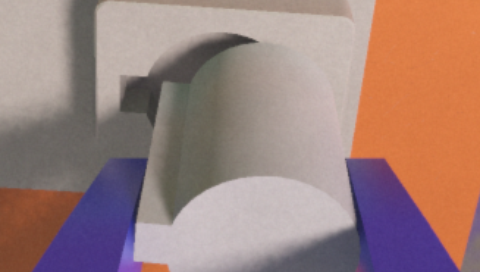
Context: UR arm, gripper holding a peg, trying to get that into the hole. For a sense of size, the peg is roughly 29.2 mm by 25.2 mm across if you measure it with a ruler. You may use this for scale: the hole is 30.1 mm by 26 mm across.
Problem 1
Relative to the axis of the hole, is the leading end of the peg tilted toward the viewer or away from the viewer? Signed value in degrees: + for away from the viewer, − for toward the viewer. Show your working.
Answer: If it were straight, the peg would be seen about 34° from end-on
It's seen about 34° from end-on
Its tail end leans 34 - 34 = 0°
Answer: 0
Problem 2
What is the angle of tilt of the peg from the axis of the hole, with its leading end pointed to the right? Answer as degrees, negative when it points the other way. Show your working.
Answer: Leading end at (259, 108)
30 mm back along its center line: (262, 235)
If it were straight, that would be at (262, 235)
The difference has a component of 0.0 px to the left
At about 7.48 px/mm, that's 0.0 / 7.48 = 0.0 mm
Its tail end leans asin(0.0 / 30) = 0° that way
Answer: 0
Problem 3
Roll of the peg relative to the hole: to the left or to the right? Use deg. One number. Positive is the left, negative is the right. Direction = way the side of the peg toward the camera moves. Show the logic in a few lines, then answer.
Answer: Across its leading end, its midline runs from (173, 99) to (345, 116)
Matched to the hole, that would run from (173, 102) to (345, 113)
So it's rolled about 3° to the right
Answer: -3
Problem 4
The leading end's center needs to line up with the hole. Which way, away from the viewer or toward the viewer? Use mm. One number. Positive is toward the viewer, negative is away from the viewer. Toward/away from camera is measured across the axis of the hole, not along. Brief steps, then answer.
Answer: Leading end at (259, 108), hole at (220, 99)
Gap along the axis ≈ 0.9 mm
Pushed straight in, it lands at (259, 105)
Its miss has a component of 4.4 px away from the viewer
Scale that way ≈ 4.97 px/mm
Offset = 4.4 / 4.97 = 0.9 mm
Answer: 0.9
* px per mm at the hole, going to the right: 5.9
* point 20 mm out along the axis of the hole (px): (215, 176)
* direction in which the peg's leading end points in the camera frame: [0.00, -0.43, 0.90]
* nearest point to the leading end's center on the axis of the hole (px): (220, 102)
